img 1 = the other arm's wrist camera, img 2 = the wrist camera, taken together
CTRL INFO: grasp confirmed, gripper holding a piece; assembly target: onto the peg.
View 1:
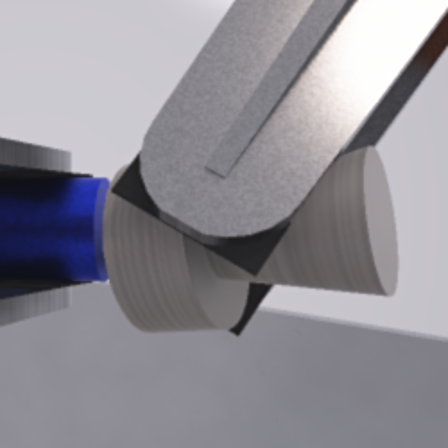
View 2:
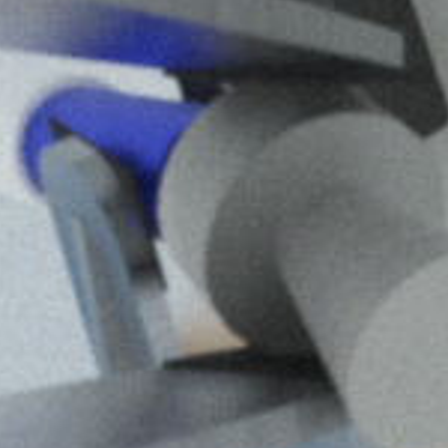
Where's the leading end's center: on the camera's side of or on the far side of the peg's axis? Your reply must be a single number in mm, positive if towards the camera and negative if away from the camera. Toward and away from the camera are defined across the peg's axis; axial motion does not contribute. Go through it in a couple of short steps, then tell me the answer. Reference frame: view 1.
View 1: leading end at [143, 247], peg at [105, 229]
View 2: leading end at [276, 187], peg at [228, 185]
Let g be the gap along the axis, d the offset away from view 1's camera, and s the offset downward in view 1
s ≈ 2.7 mm
In view 1 it looks 5.8 mm out along the axis: 0.98 g + 0.21 d = 5.8
In view 2 it looks -1.2 mm across the axis (down is positive): -0.81 d - 0.58 s = -1.2
Solving: g = 6.0 mm, d = -0.5 mm
Answer: 0.5
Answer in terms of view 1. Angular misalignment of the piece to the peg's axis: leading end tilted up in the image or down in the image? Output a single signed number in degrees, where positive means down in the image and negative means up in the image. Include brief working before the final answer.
Leading end at [143, 247]
30 mm back along its center line: [345, 224]
If it were straight, that would be at [351, 250]
The difference has a component of 25.4 px up in the image
At about 7.22 px/mm, that's 25.4 / 7.22 = 3.5 mm
Its tail end leans asin(3.5 / 30) = 7° that way, so its leading end points down in the image
Answer: 7
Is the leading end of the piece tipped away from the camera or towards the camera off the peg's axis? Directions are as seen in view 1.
away
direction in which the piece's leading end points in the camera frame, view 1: [-0.83, 0.12, 0.55]
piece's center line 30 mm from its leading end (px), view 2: [423, 328]
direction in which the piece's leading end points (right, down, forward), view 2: [-0.47, -0.41, 0.78]
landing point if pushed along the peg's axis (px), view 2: [250, 180]
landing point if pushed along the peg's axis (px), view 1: [104, 246]
